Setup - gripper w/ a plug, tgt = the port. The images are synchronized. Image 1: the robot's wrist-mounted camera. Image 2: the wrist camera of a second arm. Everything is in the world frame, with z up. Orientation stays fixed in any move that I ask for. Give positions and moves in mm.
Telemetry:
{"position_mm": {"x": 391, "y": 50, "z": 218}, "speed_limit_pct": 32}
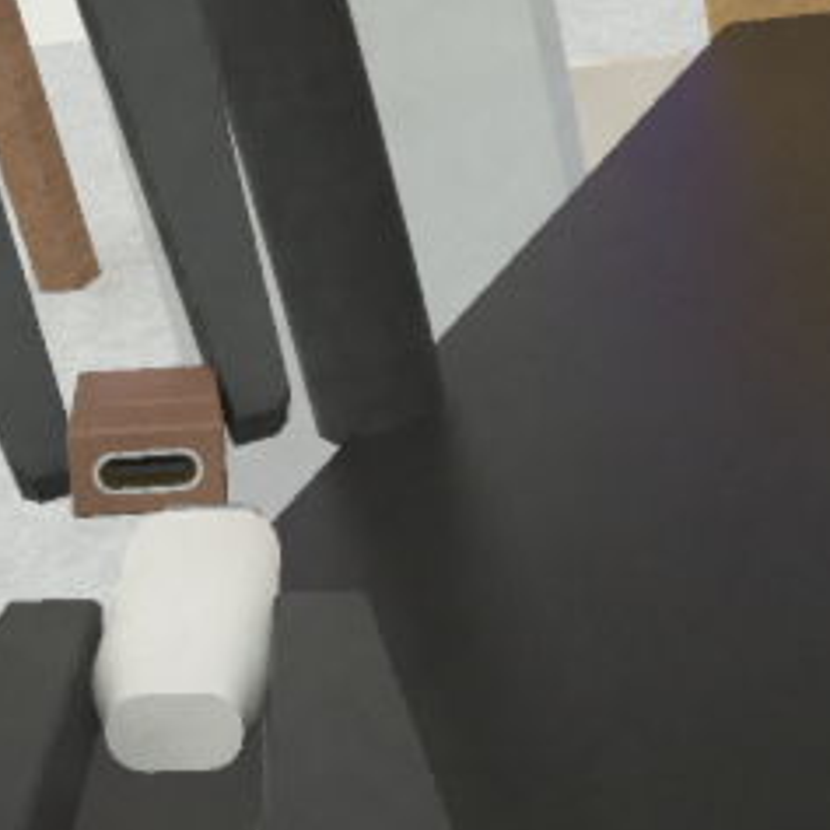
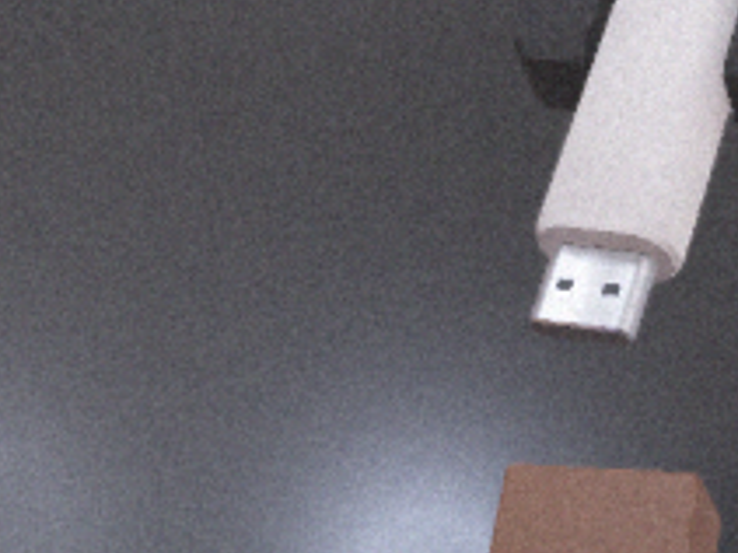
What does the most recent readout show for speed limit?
32%

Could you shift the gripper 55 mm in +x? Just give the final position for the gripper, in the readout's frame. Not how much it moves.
{"x": 446, "y": 50, "z": 218}
